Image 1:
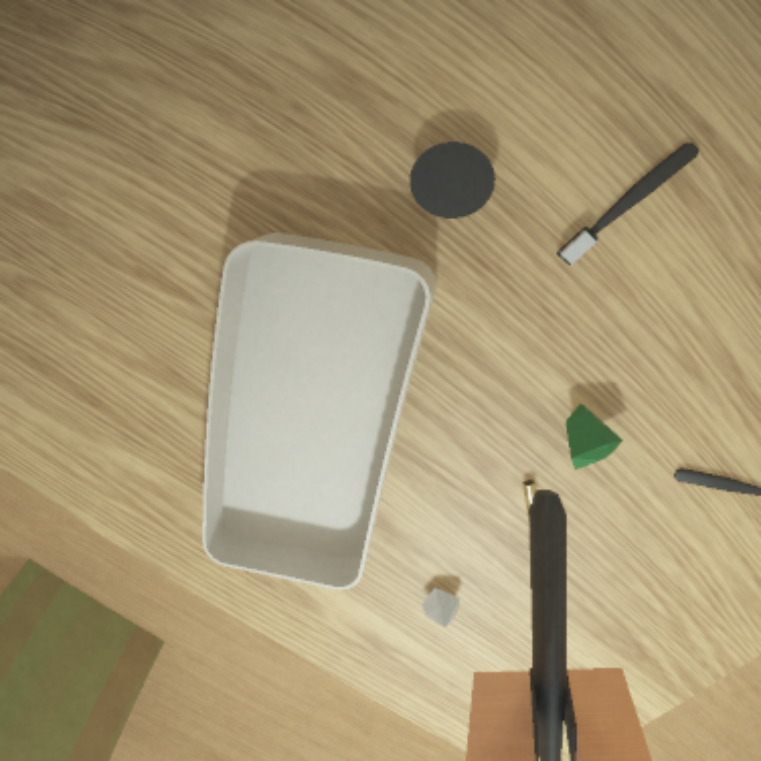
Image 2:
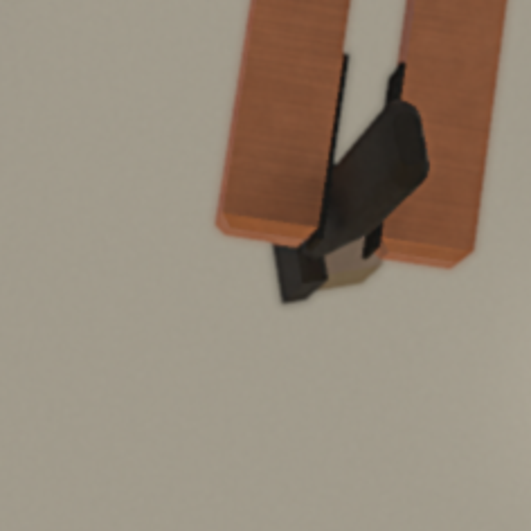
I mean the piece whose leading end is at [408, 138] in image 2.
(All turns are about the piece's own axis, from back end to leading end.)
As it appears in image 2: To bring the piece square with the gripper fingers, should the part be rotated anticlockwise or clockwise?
clockwise
